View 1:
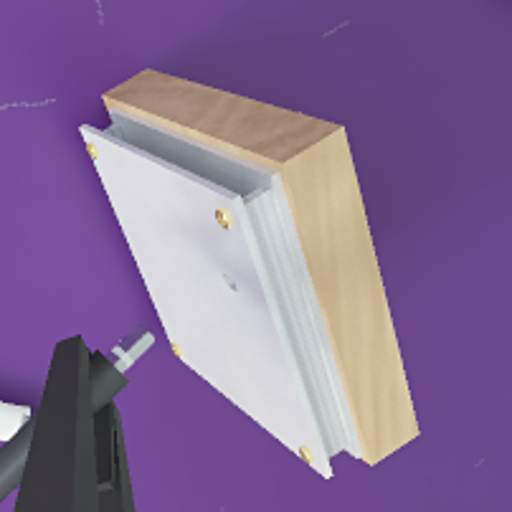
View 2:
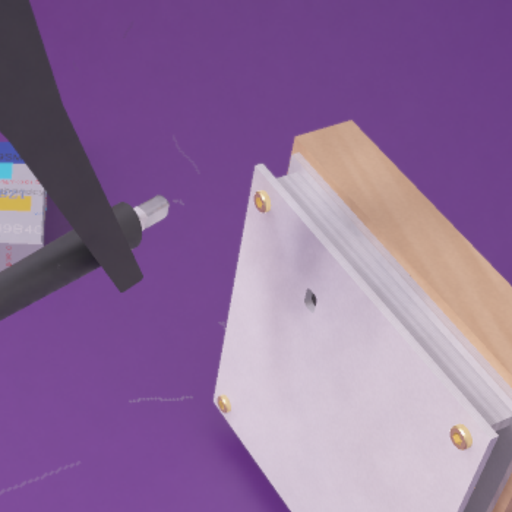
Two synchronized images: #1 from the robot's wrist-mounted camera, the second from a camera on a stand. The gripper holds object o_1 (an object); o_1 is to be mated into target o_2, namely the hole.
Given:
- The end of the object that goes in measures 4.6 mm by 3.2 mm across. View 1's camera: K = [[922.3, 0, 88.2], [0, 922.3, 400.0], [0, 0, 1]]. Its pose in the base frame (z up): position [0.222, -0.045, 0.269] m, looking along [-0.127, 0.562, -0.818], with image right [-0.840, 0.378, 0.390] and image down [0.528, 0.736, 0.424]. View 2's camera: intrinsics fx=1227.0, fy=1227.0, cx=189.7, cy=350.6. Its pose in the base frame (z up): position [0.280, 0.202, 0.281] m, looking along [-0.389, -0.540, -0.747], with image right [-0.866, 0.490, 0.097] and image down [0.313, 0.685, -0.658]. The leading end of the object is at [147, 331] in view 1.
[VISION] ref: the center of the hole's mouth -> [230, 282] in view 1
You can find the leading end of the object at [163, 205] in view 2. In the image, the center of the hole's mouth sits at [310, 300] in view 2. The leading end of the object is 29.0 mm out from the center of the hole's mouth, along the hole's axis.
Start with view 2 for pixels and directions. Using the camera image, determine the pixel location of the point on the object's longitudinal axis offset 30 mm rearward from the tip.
[43, 272]
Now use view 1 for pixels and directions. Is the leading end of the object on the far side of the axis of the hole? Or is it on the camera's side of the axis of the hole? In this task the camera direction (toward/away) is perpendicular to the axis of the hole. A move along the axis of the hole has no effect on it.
camera's side
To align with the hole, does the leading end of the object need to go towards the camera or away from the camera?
away
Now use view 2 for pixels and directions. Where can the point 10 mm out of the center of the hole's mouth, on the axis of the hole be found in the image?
[270, 315]
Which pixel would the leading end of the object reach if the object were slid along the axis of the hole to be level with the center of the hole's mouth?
[287, 167]
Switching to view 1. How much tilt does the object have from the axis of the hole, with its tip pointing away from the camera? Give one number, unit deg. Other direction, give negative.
-8
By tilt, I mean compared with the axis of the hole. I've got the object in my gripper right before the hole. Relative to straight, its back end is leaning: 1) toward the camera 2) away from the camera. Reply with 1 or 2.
2
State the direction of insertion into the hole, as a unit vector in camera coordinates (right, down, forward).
[0.84, -0.53, 0.13]
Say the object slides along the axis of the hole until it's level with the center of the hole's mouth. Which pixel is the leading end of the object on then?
[269, 256]
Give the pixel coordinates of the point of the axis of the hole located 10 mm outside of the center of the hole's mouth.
[194, 305]
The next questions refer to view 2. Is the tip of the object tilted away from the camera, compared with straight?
Yes
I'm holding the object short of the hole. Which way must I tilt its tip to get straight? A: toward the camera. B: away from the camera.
A
